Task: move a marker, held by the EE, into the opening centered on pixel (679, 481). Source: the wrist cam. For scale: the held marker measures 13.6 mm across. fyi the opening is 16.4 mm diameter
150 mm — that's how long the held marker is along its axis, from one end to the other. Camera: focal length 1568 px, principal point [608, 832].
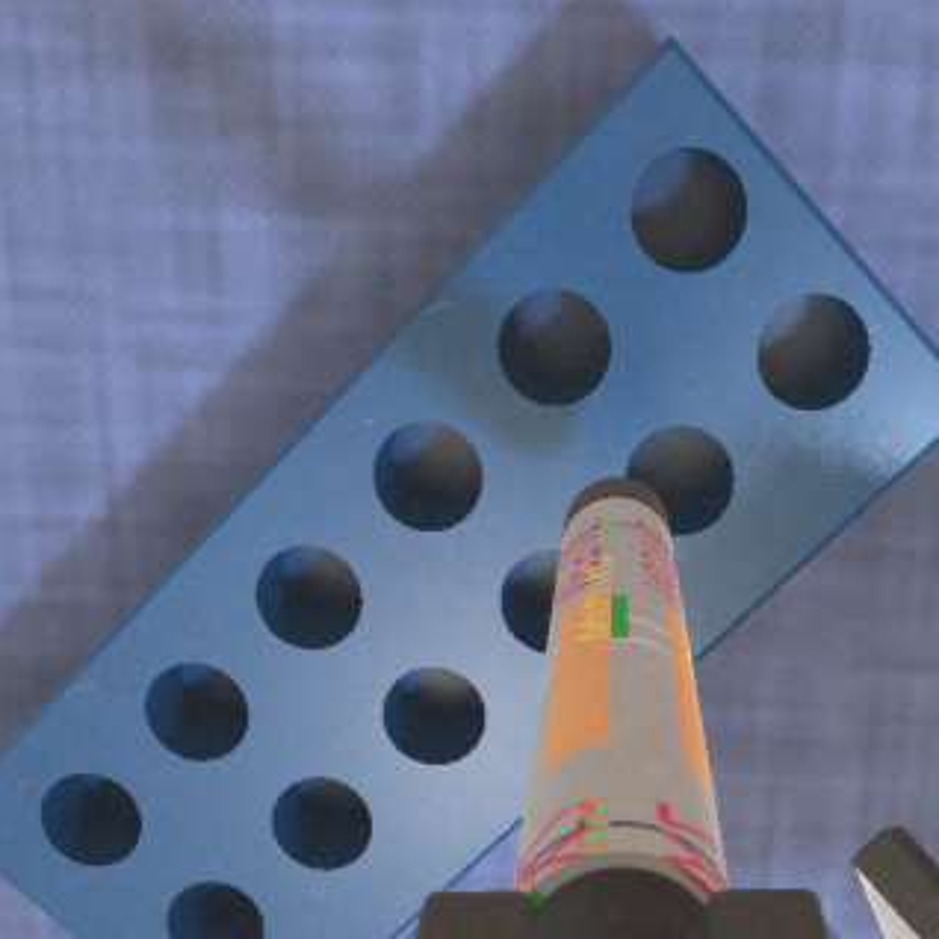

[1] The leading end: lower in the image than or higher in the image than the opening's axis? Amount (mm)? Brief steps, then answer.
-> Leading end at [616, 528], opening at [679, 481]
Gap along the axis ≈ 32.8 mm
Pushed straight in, it lands at [616, 483]
Its miss has a component of 2.4 px toward the bottom of the picture
Scale that way ≈ 6.78 px/mm
Offset = 2.4 / 6.78 = 0.4 mm
Final answer: lower, 0.4 mm
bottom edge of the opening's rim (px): [678, 536]
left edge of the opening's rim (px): [624, 481]
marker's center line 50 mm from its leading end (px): [617, 630]
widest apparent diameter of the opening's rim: 111 px
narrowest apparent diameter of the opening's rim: 109 px
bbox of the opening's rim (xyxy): [624, 425, 734, 536]
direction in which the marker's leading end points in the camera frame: [0.00, -0.38, 0.92]
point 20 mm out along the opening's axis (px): [685, 507]
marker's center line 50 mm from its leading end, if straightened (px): [617, 630]
